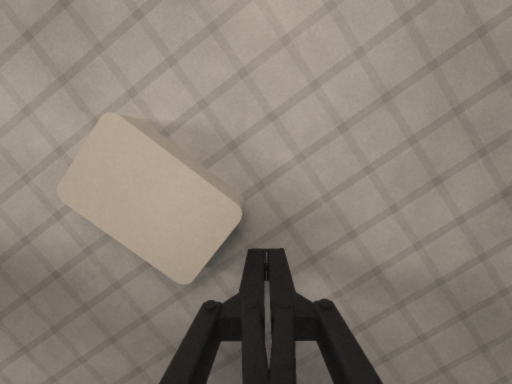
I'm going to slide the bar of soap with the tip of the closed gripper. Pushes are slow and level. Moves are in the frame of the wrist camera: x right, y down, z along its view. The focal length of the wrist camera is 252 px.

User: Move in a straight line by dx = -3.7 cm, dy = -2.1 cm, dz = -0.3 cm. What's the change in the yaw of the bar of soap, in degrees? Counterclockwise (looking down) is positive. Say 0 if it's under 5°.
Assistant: 0

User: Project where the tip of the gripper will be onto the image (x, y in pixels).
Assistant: [198, 219]

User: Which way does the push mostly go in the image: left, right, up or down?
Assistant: left

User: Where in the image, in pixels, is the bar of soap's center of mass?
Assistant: [159, 198]

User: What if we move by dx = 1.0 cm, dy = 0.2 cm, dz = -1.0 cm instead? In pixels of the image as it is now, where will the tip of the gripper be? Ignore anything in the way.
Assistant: [286, 266]

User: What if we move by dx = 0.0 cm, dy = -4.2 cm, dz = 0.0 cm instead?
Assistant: [266, 181]

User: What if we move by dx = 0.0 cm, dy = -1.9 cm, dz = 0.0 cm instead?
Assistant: [266, 222]

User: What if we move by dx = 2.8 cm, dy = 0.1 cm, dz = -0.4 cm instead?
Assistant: [318, 260]

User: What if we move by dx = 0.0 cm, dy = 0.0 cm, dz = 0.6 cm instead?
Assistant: [265, 254]
